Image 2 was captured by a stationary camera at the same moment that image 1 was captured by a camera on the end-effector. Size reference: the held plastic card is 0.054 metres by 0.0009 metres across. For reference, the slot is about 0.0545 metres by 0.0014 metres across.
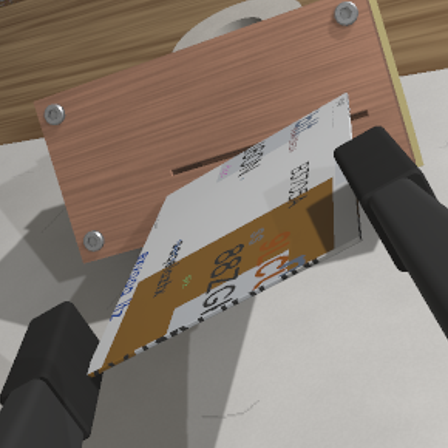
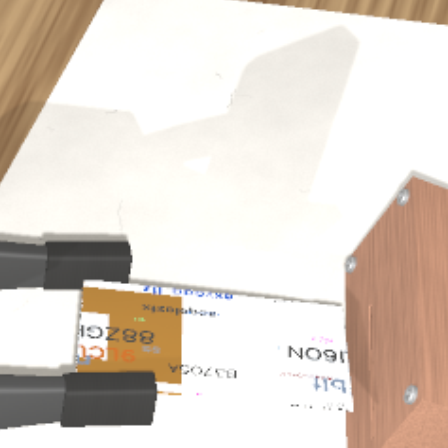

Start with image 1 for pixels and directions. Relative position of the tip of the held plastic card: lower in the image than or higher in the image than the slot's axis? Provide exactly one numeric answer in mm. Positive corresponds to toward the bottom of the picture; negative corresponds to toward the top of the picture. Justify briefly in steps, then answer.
Tip at [253, 147], slot at [265, 144]
Gap along the axis ≈ 8.7 mm
Pushed straight in, it lands at [259, 146]
Its miss has a component of 1.8 px toward the bottom of the picture
Scale that way ≈ 3.77 px/mm
Offset = 1.8 / 3.77 = 0.5 mm
Final answer: 0.5
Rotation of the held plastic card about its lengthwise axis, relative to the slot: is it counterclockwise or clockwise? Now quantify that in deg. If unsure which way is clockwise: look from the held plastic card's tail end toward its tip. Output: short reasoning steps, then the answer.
Across its tip, its midline runs from [172, 194] to [342, 96]
Matched to the slot, that would run from [162, 176] to [351, 117]
So it's rolled about 13° counterclockwise
Final answer: Counterclockwise, 13°
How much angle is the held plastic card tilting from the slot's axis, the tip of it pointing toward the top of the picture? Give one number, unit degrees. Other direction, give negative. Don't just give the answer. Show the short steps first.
Tip at [253, 147]
50 mm back along its center line: [234, 225]
If it were straight, that would be at [207, 160]
The difference has a component of 66.0 px toward the bottom of the picture
At about 4.94 px/mm, that's 66.0 / 4.94 = 13.4 mm
Its tail end leans asin(13.4 / 50) = 16° that way, so its tip points toward the top of the picture
Final answer: 16
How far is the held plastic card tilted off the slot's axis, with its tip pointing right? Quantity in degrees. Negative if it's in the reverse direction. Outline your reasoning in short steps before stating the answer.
Tip at [253, 147]
50 mm back along its center line: [234, 225]
If it were straight, that would be at [207, 160]
The difference has a component of 25.2 px right
At about 4.86 px/mm, that's 25.2 / 4.86 = 5.2 mm
Its tail end leans asin(5.2 / 50) = 6° that way, so its tip points left
Final answer: -6
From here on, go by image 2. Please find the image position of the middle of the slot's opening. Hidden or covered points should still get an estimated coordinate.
[371, 369]
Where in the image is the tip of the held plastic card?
[347, 357]
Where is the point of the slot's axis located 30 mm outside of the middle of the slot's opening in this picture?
[288, 342]
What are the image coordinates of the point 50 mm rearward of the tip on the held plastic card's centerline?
[193, 341]
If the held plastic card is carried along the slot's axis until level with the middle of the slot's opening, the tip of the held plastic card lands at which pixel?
[371, 365]
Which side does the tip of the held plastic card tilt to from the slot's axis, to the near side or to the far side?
Near side
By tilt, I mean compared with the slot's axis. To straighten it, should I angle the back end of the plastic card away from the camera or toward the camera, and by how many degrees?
Toward the camera, 12 degrees
